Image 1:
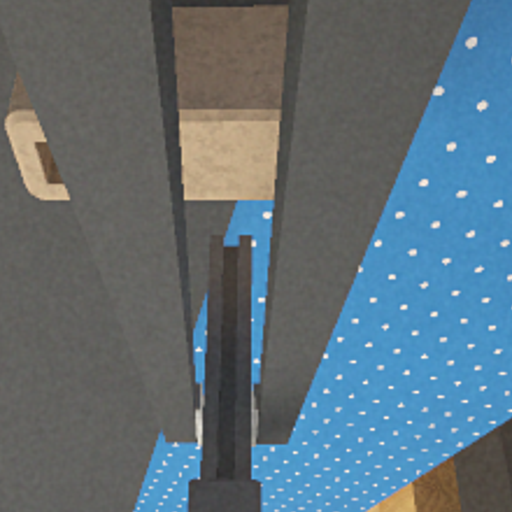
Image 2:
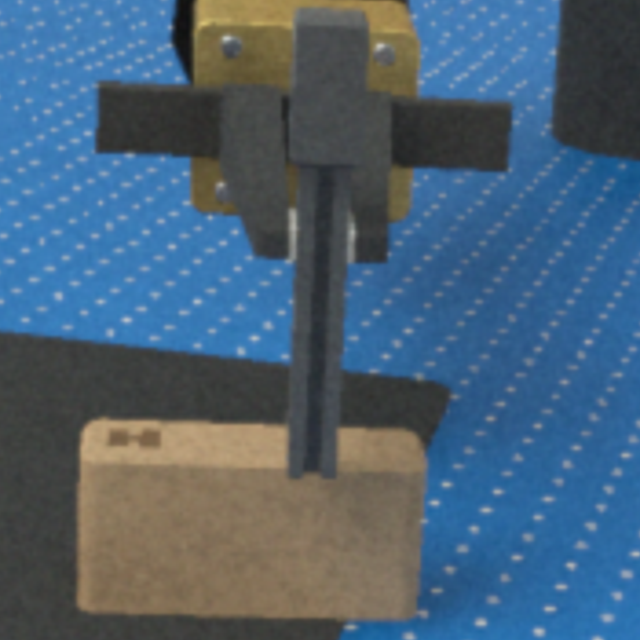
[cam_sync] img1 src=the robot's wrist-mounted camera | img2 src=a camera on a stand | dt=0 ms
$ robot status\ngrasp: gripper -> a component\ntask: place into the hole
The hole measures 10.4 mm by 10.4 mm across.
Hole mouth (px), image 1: [66, 164]
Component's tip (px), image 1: [231, 248]
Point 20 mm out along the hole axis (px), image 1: [53, 236]
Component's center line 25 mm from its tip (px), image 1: [229, 334]
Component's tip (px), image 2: [311, 471]
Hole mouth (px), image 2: [135, 437]
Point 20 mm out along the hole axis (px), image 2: [137, 344]
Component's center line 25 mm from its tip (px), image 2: [316, 350]
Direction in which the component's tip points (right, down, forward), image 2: [-0.07, 0.93, 0.35]
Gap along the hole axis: 0.0024 m
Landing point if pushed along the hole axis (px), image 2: [310, 482]
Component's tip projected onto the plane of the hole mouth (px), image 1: [231, 240]

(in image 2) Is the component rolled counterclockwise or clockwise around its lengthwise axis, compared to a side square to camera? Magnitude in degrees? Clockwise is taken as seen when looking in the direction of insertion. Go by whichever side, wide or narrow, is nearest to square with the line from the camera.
Can't tell exactly from this view: somewhere between 5 degrees clockwise and 30 degrees counterclockwise. A closer look or another angle would help.

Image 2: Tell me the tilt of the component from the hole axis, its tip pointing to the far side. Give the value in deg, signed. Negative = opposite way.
-1

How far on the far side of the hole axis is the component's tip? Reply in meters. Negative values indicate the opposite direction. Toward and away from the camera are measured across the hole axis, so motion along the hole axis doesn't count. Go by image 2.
-0.0213

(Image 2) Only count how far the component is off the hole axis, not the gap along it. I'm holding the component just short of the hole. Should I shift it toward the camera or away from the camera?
I should shift it away from the camera.

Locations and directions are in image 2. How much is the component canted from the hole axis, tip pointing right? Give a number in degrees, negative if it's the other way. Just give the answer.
0

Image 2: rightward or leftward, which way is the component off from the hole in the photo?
rightward

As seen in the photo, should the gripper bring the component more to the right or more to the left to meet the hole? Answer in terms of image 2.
It should bring it more to the left.

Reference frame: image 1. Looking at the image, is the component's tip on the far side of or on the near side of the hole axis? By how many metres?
0.0159 m to the far side
